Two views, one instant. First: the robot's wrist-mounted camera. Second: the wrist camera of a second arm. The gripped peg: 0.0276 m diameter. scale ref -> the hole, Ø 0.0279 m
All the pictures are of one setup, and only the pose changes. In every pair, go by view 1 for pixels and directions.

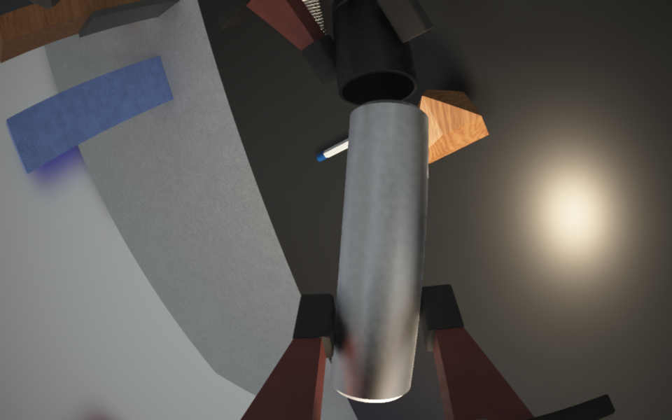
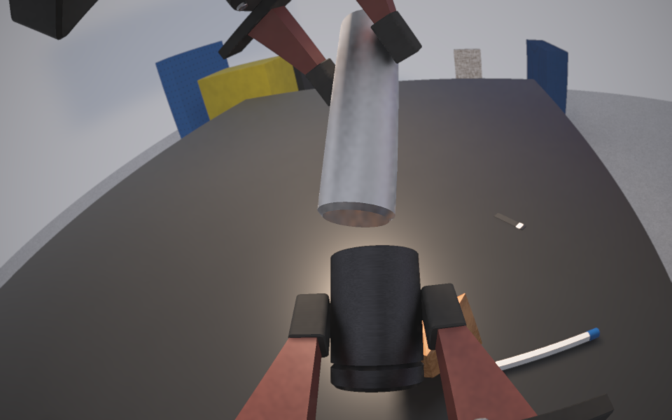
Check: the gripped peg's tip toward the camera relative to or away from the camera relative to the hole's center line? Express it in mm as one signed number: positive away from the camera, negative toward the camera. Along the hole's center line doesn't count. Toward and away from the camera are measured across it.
-6.3
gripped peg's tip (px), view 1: (389, 114)

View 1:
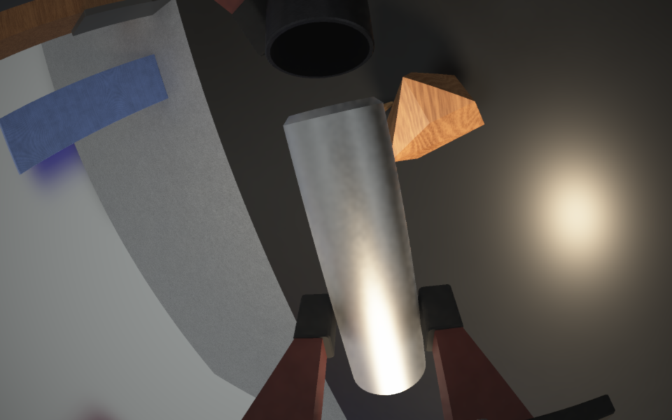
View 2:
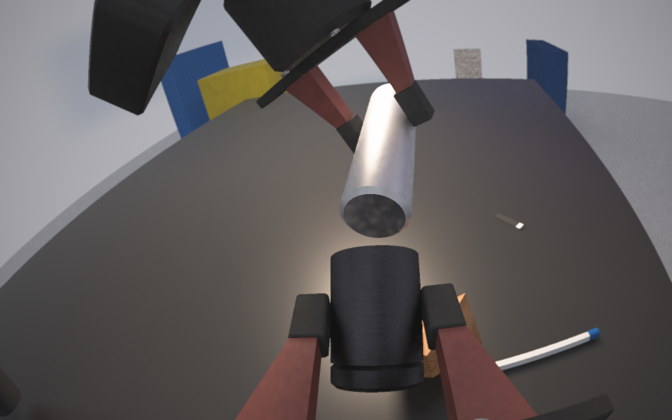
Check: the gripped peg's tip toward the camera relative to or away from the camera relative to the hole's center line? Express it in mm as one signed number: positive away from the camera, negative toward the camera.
+2.9
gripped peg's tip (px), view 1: (331, 106)

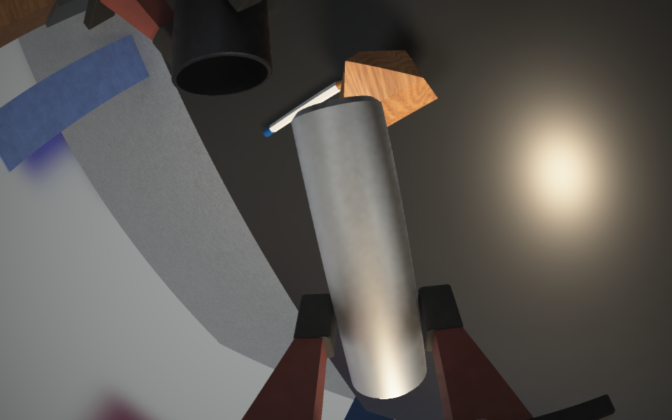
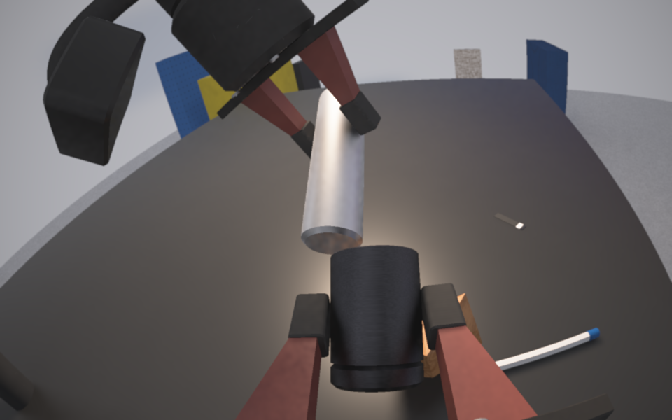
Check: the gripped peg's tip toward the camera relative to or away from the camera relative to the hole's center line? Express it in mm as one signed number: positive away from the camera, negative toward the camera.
+1.9
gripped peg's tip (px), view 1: (335, 106)

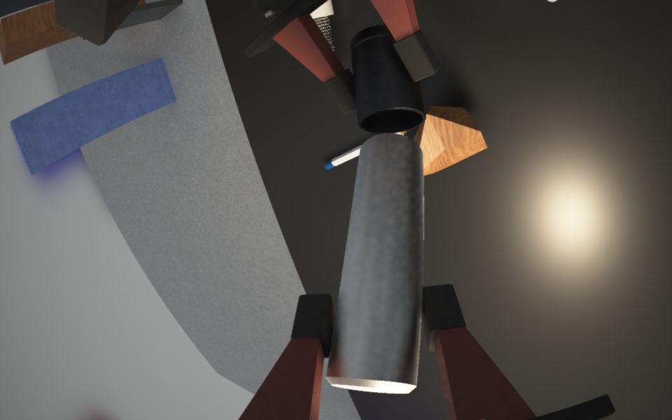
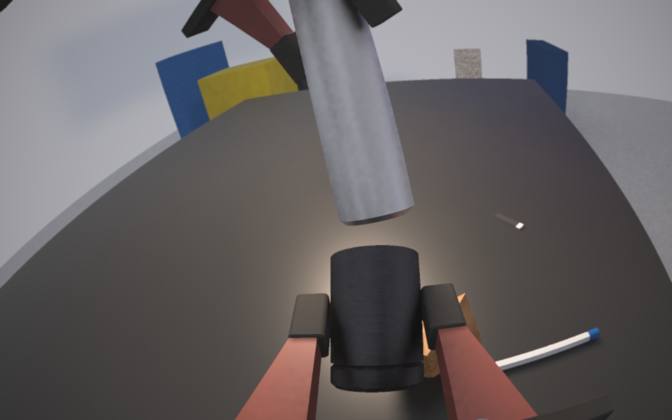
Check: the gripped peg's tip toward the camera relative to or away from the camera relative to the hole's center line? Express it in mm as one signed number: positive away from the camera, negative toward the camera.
+0.2
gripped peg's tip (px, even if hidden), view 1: (391, 153)
